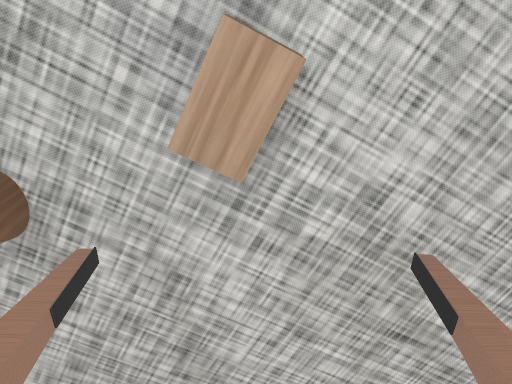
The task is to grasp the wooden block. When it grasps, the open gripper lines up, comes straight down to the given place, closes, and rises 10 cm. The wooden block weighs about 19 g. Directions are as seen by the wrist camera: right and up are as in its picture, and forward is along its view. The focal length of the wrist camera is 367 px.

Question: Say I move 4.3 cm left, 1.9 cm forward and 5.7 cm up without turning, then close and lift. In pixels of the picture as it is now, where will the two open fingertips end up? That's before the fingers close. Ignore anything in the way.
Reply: (4, 93) and (275, 97)

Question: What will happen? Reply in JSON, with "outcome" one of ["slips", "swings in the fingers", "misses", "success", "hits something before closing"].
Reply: {"outcome": "hits something before closing"}
